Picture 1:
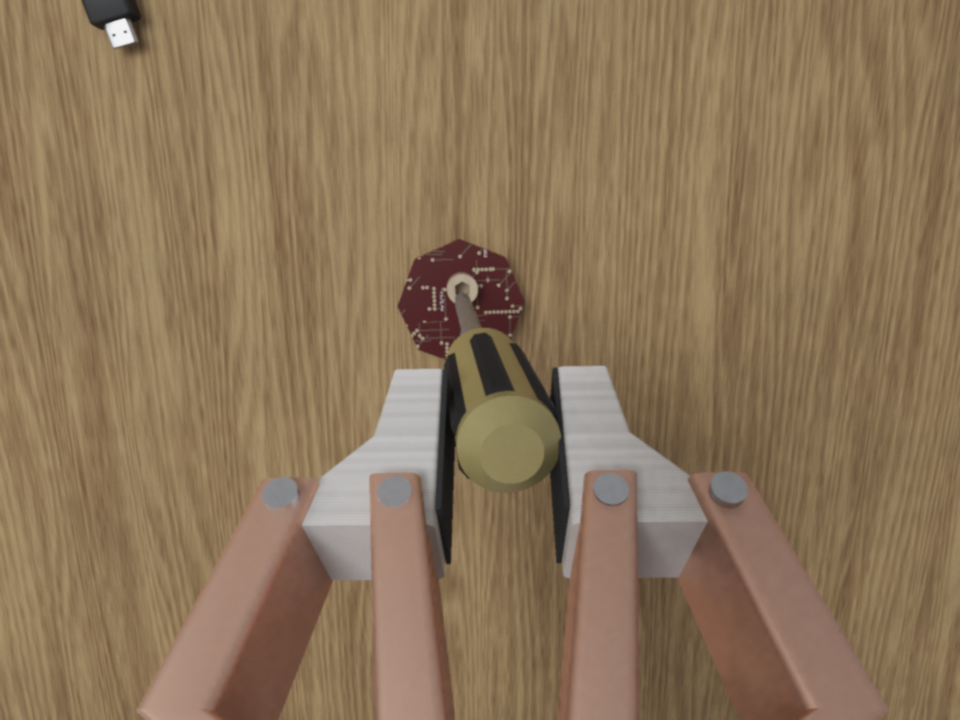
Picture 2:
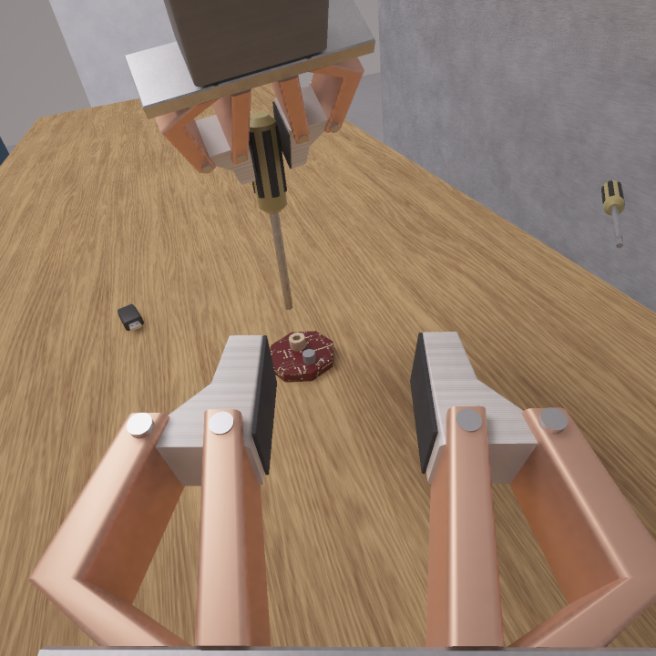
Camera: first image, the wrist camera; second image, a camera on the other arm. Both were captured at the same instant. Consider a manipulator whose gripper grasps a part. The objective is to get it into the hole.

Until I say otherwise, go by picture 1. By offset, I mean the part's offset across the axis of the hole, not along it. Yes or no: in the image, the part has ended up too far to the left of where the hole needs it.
Yes
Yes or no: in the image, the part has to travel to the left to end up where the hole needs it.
No
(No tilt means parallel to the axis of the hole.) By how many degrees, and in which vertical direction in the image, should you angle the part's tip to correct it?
3° down
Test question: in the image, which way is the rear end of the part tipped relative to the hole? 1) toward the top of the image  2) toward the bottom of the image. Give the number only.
2
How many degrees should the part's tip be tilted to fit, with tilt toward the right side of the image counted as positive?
2°
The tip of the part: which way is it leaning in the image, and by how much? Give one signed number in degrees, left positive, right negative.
2°
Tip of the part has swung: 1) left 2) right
1
